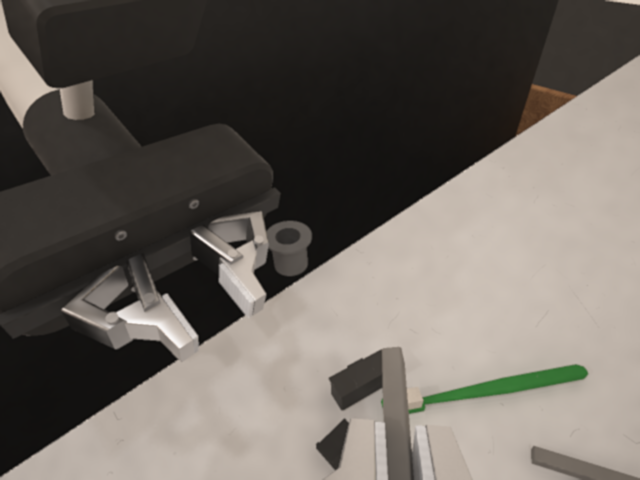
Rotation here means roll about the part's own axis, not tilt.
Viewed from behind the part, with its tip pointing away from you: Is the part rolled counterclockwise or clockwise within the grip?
counterclockwise
